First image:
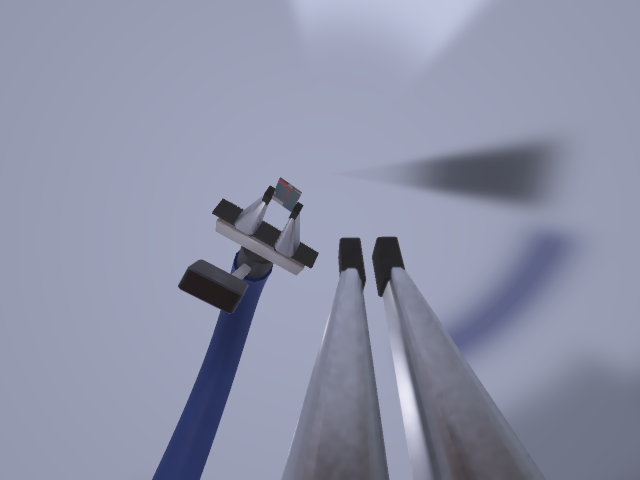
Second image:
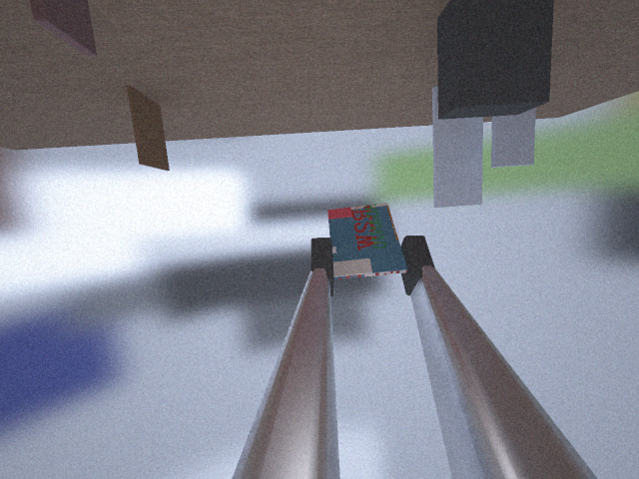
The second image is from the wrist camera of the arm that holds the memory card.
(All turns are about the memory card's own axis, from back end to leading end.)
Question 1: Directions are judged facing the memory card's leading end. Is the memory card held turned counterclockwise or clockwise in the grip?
Clockwise
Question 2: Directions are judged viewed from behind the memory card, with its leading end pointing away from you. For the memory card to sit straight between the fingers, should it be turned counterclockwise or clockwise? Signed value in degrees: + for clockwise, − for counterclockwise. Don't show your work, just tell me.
6
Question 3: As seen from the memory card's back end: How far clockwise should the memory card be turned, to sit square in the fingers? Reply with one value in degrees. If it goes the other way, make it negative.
6
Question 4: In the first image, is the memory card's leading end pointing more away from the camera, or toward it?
Toward
